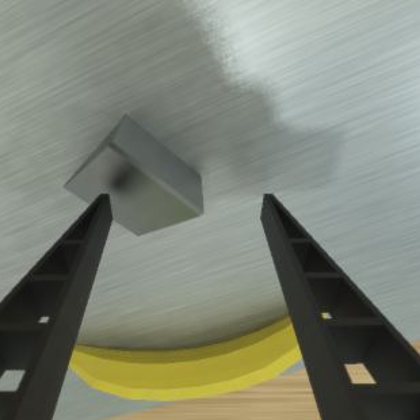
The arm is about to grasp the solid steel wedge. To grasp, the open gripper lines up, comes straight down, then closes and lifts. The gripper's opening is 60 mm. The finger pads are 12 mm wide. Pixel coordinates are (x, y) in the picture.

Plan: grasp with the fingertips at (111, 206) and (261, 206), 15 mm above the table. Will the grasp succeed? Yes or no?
No
